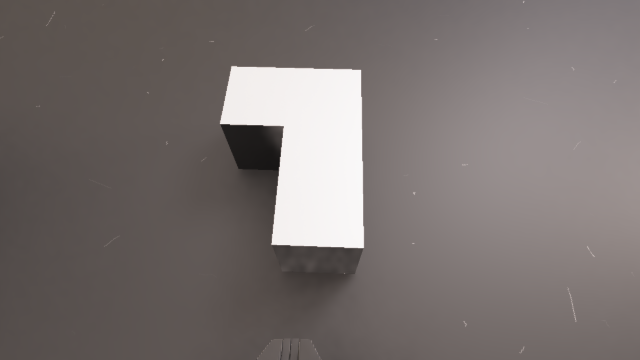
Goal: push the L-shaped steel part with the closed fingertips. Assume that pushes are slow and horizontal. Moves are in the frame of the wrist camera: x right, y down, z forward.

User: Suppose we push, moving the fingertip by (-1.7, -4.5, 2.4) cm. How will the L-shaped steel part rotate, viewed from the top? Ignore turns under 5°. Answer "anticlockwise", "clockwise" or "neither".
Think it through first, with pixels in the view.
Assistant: The push goes from (291, 344) to (248, 187).
In the view, it goes mostly up.
The center of mass is at (306, 157). Projected to the push's height, it's at (305, 140).
The push's line passes left of the center of mass.
Pushing up, left of the center of mass, turns it clockwise.
Answer: clockwise
